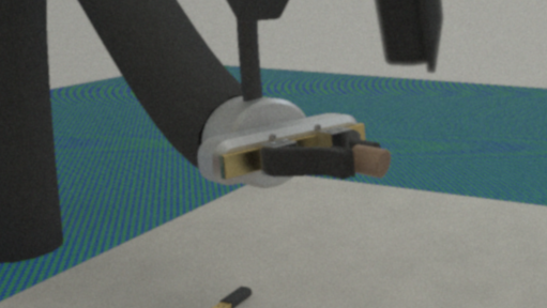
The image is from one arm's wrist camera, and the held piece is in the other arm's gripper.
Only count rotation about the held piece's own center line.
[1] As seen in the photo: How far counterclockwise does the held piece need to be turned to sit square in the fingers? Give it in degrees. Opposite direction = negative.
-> 27
